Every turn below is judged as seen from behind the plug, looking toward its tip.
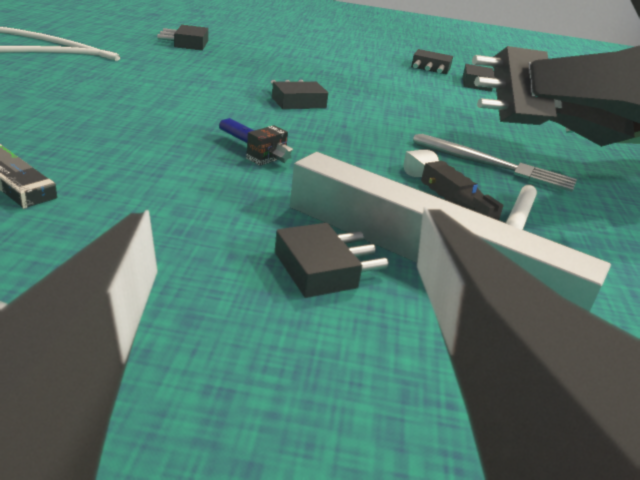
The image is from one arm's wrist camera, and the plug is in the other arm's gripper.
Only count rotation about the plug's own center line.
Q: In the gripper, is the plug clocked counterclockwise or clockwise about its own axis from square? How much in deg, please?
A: 5° clockwise
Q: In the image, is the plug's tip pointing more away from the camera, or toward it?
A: toward
